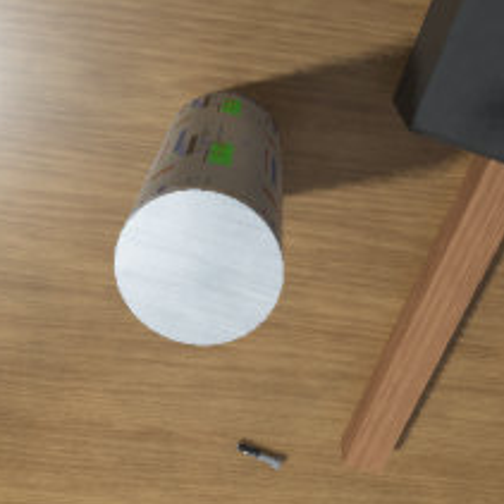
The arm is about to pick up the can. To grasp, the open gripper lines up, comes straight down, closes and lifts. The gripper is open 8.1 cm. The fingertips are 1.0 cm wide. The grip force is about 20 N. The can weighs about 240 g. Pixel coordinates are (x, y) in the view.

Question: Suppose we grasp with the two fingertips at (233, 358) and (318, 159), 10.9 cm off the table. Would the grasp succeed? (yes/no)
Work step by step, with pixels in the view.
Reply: Way in: clear.
The fingers overlap it by 2.5 cm from their tips.
They only catch its edge, so the first finger pushes it aside.
Answer: no
